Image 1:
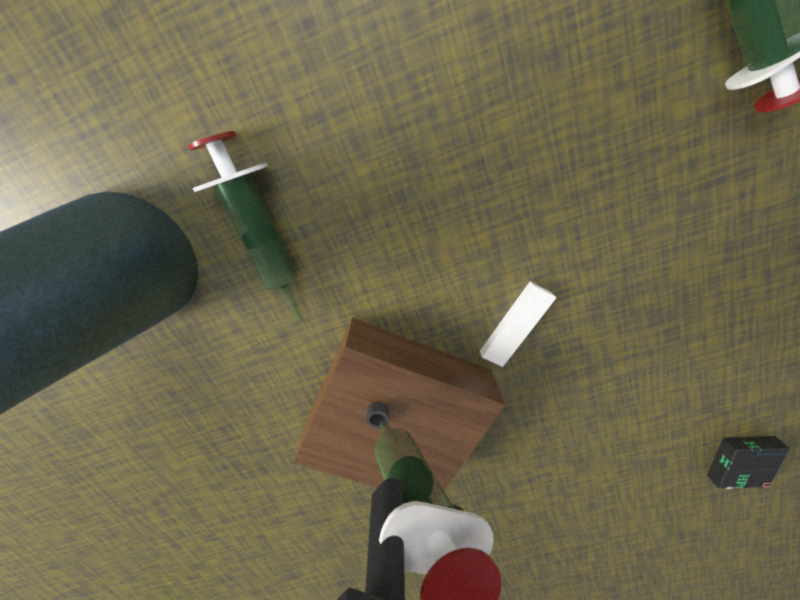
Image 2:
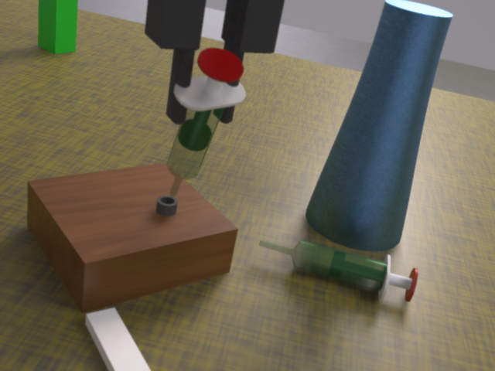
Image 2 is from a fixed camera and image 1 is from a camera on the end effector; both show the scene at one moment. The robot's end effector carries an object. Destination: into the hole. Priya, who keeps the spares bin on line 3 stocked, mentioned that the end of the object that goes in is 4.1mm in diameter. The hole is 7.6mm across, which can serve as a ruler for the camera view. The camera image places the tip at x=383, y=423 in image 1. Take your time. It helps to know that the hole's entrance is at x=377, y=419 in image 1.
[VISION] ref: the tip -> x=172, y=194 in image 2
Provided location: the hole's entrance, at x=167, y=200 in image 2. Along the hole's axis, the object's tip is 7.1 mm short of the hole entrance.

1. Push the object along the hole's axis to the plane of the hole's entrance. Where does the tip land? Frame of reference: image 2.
x=171, y=206

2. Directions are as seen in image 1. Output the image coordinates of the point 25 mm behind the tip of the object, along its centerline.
x=396, y=451

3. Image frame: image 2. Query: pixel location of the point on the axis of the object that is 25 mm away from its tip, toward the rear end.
x=184, y=163

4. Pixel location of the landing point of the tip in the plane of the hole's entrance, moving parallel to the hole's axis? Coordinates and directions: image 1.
x=383, y=412

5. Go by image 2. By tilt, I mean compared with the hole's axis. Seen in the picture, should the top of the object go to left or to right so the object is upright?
left

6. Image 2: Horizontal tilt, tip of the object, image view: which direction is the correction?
Right

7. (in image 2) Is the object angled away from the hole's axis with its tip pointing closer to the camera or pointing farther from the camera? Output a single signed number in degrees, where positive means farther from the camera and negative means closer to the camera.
22

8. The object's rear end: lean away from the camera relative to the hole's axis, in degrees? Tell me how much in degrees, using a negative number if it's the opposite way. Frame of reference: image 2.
-22

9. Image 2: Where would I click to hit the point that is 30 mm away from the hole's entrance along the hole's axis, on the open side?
x=174, y=148

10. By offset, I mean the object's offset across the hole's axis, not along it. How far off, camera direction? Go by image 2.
5.3 mm too close to the camera.

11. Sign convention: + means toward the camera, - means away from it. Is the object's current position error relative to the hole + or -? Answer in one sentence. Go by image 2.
The error is +.

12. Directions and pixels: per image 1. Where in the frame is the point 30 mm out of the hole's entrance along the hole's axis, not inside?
x=373, y=474

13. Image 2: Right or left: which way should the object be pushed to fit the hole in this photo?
It should be pushed to the left.

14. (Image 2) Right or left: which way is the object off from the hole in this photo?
It's off to the right.
